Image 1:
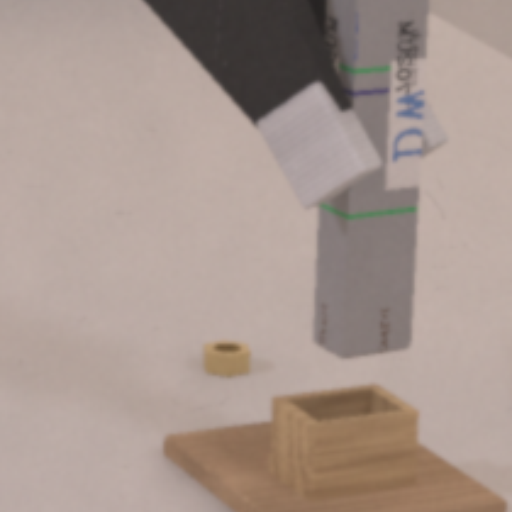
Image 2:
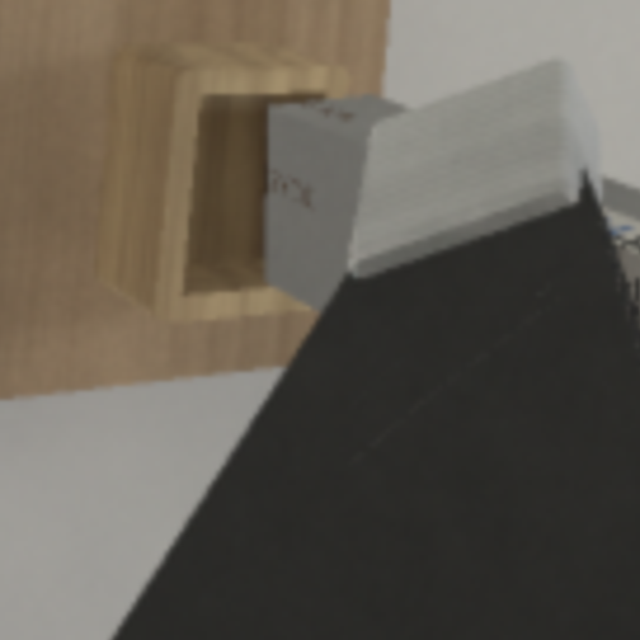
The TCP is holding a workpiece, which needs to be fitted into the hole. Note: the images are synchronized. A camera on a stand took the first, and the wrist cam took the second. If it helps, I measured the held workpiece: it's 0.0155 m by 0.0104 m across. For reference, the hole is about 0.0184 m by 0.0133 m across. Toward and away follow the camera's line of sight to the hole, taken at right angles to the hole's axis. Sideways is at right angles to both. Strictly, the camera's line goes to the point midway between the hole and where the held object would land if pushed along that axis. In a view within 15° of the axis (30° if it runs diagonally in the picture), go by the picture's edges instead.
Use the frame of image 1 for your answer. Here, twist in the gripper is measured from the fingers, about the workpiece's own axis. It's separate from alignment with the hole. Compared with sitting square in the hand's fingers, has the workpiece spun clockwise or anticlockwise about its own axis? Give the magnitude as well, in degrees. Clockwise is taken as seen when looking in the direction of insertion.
27° clockwise

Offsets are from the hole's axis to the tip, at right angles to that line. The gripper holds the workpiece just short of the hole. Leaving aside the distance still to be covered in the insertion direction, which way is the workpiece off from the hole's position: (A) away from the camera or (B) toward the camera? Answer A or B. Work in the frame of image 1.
A

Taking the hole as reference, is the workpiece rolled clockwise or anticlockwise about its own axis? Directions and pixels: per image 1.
anticlockwise

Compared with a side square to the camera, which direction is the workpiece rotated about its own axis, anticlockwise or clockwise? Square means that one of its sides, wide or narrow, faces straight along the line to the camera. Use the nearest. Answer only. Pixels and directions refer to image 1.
anticlockwise
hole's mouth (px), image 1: (345, 405)
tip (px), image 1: (361, 347)
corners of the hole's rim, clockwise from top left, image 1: (286, 399), (371, 388), (404, 410), (317, 421)
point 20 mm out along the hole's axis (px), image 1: (349, 304)
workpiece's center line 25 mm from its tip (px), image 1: (367, 220)
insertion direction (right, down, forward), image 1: [-0.05, 0.96, 0.29]
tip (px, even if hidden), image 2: (315, 184)
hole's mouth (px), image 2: (256, 191)
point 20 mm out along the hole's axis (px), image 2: (361, 242)
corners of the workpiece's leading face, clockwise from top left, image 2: (272, 112), (359, 102), (357, 254), (269, 270)
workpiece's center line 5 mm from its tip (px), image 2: (342, 197)
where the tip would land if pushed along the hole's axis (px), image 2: (259, 159)
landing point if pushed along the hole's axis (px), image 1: (359, 403)
